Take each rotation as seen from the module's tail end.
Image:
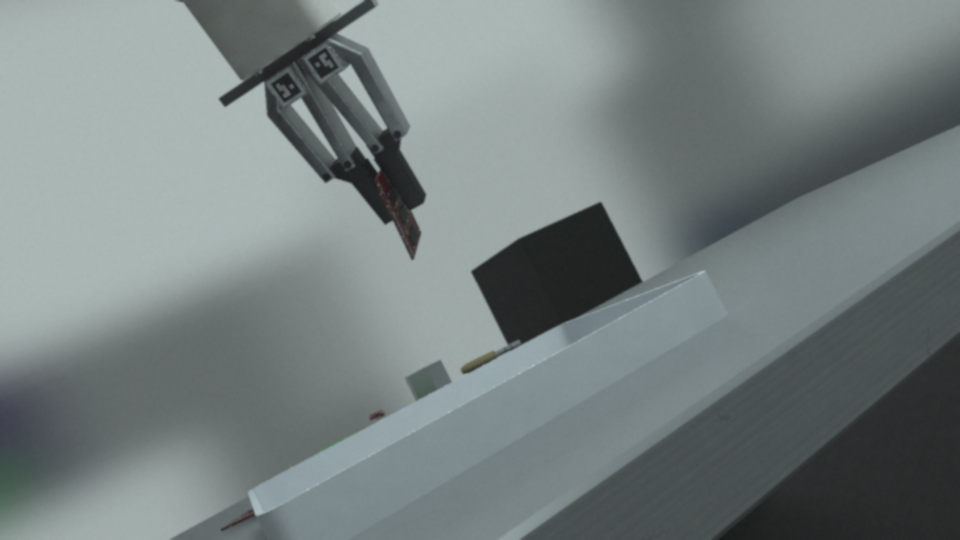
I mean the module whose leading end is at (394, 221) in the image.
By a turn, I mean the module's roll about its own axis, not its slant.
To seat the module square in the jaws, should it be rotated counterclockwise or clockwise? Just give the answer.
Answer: clockwise
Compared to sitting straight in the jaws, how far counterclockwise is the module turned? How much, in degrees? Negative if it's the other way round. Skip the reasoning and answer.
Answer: 10.0
